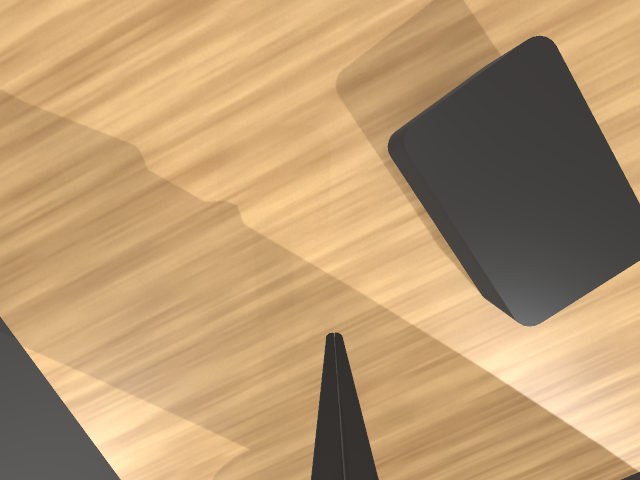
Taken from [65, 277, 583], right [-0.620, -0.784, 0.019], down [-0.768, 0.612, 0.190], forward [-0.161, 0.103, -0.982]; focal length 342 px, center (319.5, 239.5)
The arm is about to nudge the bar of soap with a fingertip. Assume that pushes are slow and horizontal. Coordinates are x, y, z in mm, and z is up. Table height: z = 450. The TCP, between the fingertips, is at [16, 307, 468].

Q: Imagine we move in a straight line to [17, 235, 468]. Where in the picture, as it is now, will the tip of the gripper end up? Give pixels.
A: [499, 210]

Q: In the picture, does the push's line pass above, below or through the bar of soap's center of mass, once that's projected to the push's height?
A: Through it

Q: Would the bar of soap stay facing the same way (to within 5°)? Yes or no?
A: Yes
